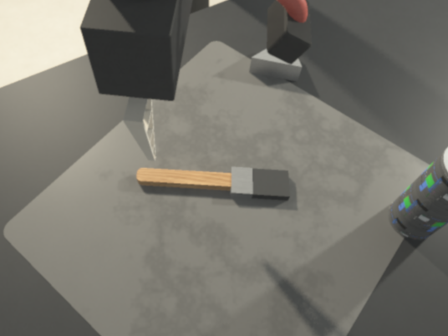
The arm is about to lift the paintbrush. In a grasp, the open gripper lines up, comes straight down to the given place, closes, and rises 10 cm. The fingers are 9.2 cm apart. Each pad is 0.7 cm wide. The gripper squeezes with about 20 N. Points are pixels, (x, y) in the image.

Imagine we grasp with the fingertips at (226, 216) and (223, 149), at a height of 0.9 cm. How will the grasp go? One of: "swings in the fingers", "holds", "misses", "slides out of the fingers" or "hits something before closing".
holds
